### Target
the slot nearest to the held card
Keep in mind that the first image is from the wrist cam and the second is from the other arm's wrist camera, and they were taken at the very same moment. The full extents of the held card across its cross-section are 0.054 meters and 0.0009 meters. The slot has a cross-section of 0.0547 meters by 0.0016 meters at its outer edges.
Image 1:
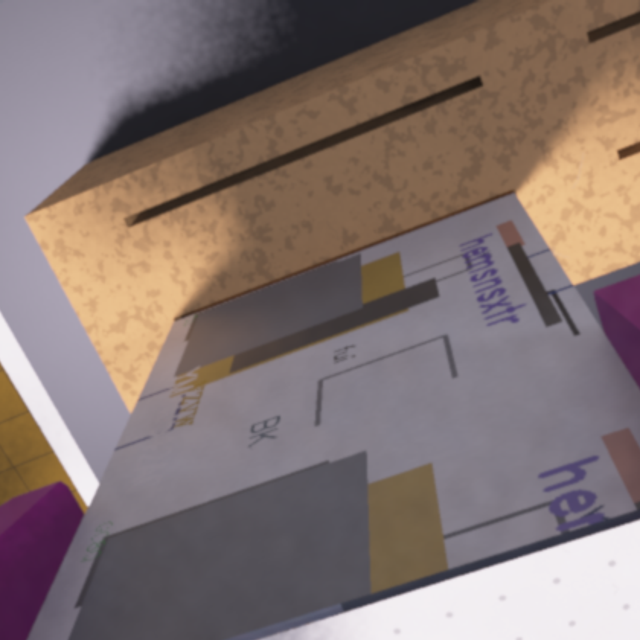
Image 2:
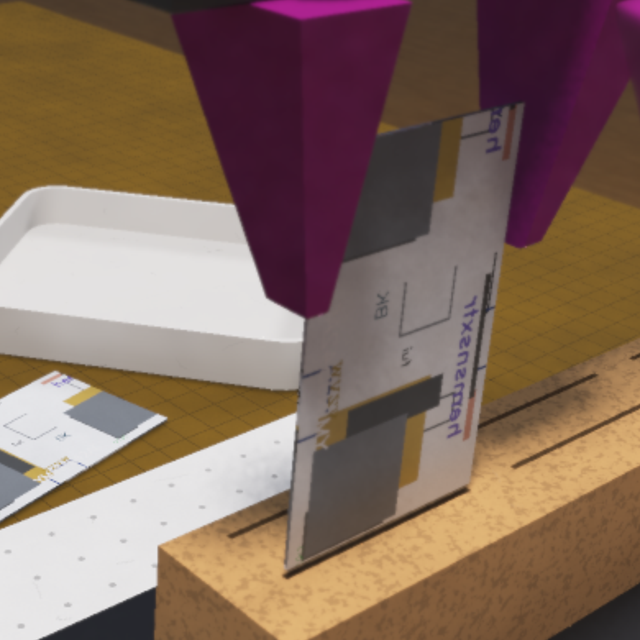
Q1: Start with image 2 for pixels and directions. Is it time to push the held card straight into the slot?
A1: Yes. It's lined up and straight, so guide it straight in.

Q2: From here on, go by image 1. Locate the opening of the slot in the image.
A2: (340, 260)

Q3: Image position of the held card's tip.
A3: (339, 261)

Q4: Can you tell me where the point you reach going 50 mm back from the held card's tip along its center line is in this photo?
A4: (335, 403)

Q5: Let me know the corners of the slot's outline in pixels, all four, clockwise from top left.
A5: (177, 316), (509, 190), (513, 200), (181, 325)

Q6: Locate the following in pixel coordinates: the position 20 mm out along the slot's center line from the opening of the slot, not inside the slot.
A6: (339, 304)

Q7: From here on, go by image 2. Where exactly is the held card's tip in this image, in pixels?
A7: (381, 523)

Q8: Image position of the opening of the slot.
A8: (381, 530)

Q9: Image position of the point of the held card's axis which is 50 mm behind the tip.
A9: (407, 303)

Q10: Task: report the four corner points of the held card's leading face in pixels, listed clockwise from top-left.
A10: (288, 566), (462, 483), (465, 485), (291, 568)

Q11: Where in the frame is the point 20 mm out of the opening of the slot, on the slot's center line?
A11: (391, 446)

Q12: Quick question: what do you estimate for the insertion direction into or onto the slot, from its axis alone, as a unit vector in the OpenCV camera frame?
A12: [-0.04, 0.92, 0.40]

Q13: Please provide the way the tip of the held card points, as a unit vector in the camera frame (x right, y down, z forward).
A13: [-0.04, 0.92, 0.40]

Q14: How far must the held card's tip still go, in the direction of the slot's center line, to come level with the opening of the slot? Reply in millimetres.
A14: 2 mm

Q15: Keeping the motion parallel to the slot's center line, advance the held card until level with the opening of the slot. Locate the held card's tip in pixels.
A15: (380, 530)

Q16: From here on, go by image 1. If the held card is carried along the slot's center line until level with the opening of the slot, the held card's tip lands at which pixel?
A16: (340, 258)
